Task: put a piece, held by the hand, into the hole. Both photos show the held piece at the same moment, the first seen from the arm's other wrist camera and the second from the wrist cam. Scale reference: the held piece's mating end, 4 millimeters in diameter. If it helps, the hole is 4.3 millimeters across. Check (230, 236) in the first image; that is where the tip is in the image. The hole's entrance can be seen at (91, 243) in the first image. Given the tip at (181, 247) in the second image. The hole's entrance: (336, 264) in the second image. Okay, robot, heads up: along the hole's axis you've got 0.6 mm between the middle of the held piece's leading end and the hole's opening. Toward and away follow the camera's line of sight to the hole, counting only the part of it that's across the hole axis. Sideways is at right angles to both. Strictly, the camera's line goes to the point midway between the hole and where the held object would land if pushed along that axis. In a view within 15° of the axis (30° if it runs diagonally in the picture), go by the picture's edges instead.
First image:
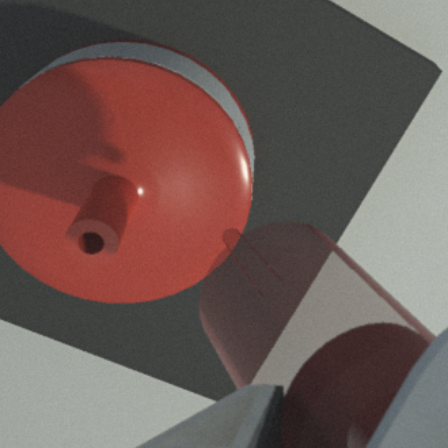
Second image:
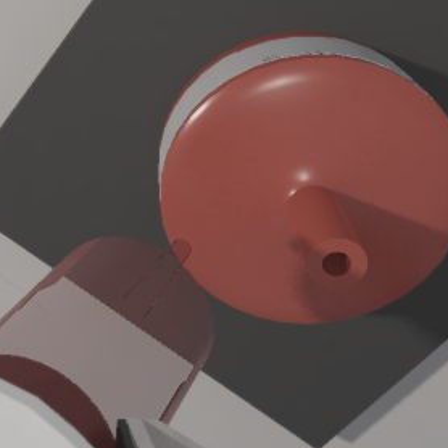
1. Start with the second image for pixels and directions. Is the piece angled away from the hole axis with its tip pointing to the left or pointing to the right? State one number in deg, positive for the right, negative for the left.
18
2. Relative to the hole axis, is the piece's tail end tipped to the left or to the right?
left
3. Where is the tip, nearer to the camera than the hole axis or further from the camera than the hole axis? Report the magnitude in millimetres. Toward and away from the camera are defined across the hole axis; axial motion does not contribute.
8.5 mm nearer
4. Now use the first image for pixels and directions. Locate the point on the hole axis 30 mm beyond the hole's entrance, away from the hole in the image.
(46, 332)
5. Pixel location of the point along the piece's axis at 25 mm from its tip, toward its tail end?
(276, 294)
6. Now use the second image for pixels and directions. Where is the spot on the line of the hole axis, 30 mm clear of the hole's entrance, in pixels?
(382, 369)
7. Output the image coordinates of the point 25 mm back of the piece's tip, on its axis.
(128, 315)
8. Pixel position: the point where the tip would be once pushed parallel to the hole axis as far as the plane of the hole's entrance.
(181, 246)
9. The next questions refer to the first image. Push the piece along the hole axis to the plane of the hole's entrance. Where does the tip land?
(231, 234)
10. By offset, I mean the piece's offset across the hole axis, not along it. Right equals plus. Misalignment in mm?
22.4 mm
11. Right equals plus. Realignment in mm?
-22.4 mm
